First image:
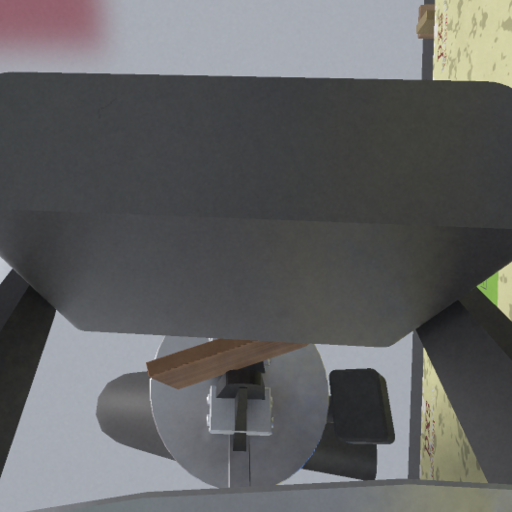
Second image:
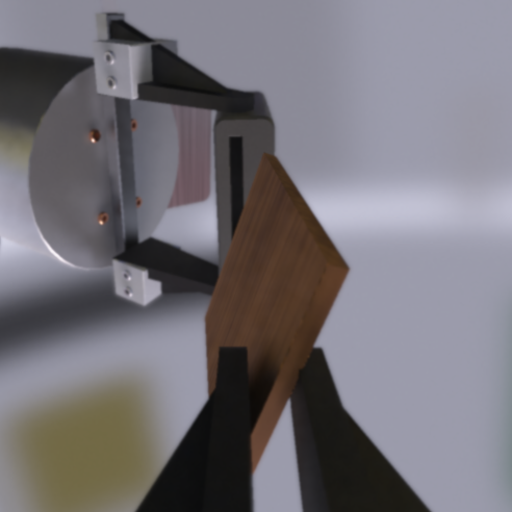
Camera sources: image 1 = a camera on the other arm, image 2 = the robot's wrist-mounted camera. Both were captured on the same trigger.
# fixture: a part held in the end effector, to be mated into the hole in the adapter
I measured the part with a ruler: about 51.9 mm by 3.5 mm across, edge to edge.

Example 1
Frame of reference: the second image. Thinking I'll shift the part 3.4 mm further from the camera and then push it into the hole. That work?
No. Tilt the part's rear end 5 deg to the left, pivoting on its leading end. Roll it 20 deg anticlockwise, as seen from its rear end. Then make that move, and slide it straight in.

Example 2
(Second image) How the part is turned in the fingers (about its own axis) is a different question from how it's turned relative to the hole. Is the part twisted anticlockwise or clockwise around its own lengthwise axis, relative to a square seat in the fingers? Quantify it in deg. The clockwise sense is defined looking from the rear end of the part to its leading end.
19 deg clockwise
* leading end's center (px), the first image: [244, 337]
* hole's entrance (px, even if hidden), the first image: [234, 304]
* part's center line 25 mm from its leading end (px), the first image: [243, 349]
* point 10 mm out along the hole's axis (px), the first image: [233, 317]
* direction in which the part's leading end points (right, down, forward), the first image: [-0.06, -0.48, -0.87]
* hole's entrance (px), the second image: [237, 214]
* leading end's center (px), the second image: [237, 241]
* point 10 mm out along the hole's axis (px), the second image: [237, 226]
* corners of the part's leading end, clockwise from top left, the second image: [263, 152], [276, 156], [215, 319], [204, 317]
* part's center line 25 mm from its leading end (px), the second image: [247, 284]
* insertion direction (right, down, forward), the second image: [0.01, -0.44, 0.90]
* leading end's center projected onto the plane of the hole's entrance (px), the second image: [237, 205]
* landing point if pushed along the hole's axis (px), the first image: [250, 304]
